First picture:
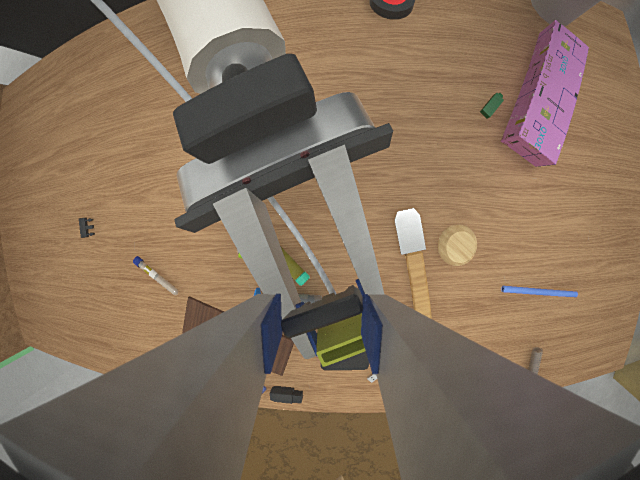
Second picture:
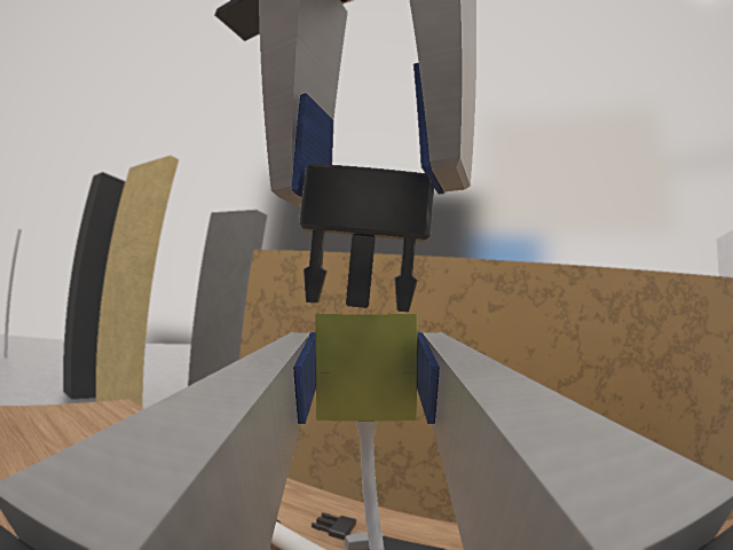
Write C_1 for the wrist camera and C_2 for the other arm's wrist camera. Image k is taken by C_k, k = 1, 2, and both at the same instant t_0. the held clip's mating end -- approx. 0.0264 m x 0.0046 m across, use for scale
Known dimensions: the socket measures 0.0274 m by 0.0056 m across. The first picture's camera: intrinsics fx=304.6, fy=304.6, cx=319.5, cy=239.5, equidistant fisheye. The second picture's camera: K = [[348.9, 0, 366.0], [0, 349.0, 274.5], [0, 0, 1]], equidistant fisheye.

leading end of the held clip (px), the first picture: (330, 298)
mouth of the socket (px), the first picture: (348, 349)
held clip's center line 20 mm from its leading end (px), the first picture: (324, 309)
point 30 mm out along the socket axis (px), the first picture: (354, 382)
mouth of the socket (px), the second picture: (366, 314)
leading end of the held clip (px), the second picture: (357, 306)
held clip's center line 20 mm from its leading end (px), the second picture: (365, 220)
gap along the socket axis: 2 mm
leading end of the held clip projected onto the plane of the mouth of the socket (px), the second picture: (357, 312)
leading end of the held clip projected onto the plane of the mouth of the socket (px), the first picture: (330, 297)
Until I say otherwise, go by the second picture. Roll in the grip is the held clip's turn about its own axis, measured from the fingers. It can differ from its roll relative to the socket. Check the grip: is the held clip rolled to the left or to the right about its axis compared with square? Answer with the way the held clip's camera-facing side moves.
right
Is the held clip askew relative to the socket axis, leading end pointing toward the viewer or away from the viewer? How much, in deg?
away, 8°
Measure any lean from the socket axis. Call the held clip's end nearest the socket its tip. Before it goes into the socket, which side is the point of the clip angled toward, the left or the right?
It's angled toward the left.
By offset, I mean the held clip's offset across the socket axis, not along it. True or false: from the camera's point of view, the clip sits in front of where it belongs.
True
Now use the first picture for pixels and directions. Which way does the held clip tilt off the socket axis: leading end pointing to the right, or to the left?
right
